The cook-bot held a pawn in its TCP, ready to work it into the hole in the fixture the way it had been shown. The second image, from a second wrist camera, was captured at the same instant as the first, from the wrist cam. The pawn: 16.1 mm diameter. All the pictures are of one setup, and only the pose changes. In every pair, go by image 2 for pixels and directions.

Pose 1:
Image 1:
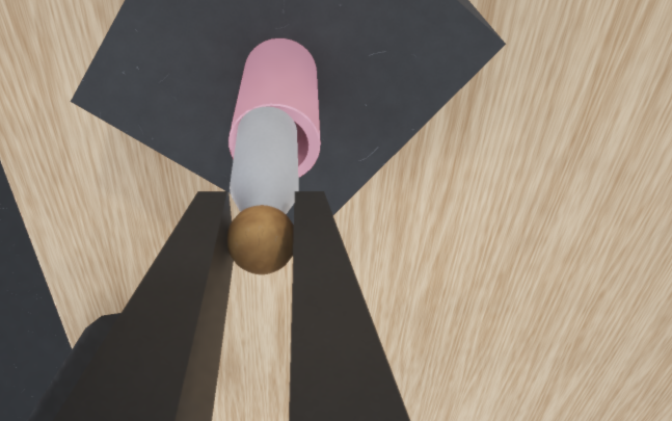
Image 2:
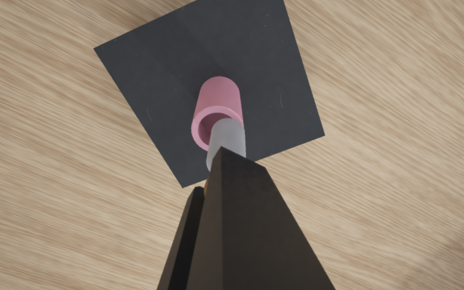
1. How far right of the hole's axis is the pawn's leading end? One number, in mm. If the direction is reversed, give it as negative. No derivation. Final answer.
5.0
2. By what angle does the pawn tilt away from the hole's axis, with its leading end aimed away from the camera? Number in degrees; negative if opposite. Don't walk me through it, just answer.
-1
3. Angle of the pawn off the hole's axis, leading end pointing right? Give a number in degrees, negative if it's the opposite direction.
2
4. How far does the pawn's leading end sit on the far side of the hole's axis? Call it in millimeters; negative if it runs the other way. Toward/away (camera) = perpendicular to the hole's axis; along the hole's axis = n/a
0.7

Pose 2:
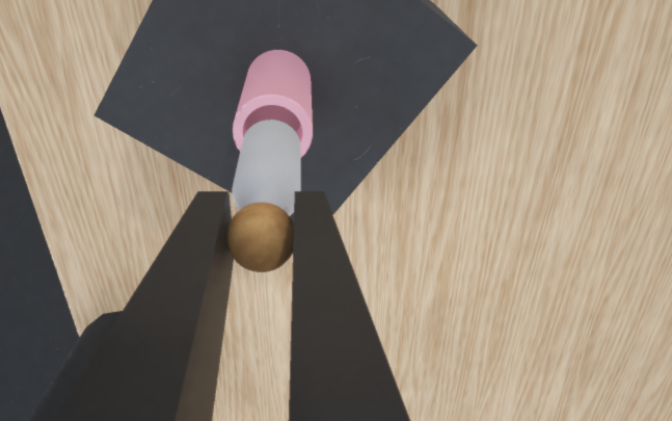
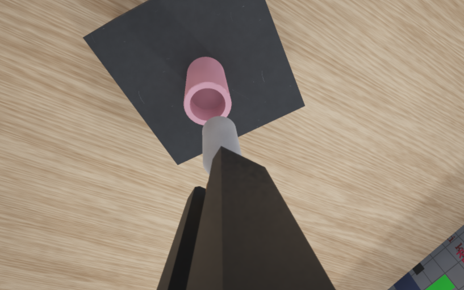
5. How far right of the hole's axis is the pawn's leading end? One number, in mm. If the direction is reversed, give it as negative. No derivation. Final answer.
4.5
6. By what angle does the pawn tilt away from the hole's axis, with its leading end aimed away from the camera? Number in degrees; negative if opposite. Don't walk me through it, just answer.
0
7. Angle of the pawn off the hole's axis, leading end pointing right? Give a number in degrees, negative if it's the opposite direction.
0
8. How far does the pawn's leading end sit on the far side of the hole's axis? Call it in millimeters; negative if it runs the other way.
4.1

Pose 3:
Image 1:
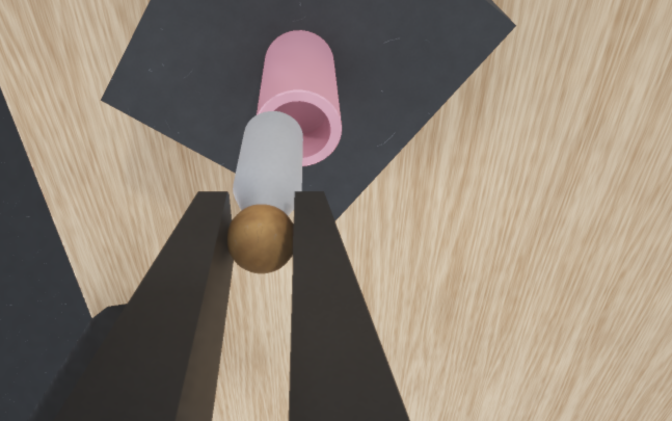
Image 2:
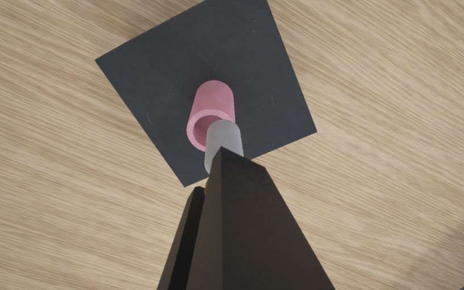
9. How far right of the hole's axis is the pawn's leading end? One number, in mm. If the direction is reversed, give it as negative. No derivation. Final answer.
6.3
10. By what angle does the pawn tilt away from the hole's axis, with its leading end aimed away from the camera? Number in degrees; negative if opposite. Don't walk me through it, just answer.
0
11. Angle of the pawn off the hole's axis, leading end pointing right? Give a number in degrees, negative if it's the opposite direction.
-1
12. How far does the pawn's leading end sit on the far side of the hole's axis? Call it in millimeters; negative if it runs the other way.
-4.4
